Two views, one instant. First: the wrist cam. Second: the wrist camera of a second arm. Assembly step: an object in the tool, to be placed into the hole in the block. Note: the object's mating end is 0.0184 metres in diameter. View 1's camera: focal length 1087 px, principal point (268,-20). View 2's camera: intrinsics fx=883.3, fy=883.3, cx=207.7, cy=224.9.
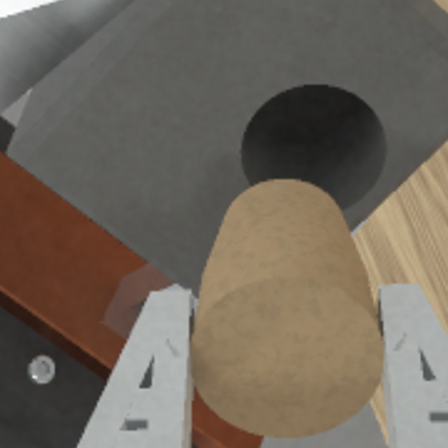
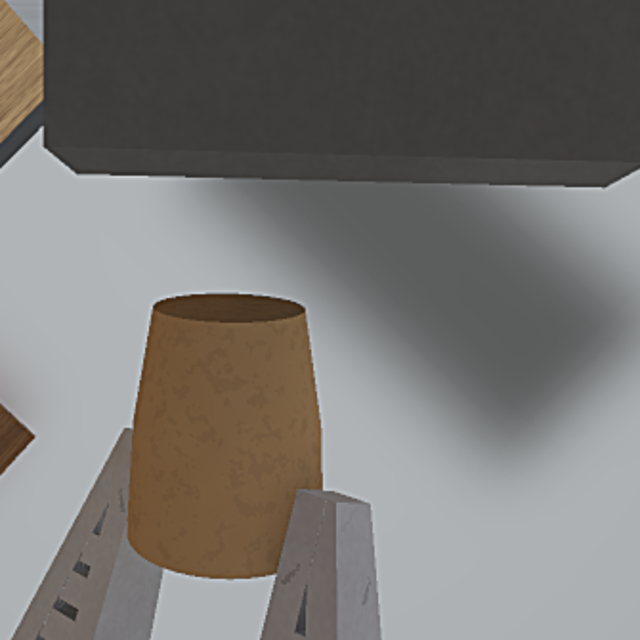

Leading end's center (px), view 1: (283,233)
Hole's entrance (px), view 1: (313,151)
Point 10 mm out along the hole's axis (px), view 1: (321,189)
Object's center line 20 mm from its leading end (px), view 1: (286,343)
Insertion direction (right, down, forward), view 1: [-0.05, -0.30, 0.95]
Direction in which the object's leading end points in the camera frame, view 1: [0.00, -0.34, 0.94]
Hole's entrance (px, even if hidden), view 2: (217,151)
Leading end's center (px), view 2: (229,306)
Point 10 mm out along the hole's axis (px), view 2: (214,249)
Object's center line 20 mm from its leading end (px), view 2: (225,505)
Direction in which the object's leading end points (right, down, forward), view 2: [0.02, -0.99, -0.10]
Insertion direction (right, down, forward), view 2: [0.03, -0.99, -0.16]
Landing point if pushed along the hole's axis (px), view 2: (234,156)
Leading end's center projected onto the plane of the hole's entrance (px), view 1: (277,175)
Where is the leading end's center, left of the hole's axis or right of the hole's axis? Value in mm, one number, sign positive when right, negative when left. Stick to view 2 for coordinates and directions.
1.6
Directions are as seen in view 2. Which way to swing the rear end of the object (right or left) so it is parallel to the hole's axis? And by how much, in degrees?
Left, 1 degree
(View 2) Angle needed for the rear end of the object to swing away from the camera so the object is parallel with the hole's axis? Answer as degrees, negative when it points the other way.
3
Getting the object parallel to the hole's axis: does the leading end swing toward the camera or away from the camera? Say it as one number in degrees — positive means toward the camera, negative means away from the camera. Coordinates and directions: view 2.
3
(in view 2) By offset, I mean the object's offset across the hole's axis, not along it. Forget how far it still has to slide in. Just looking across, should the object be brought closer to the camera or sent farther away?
farther away
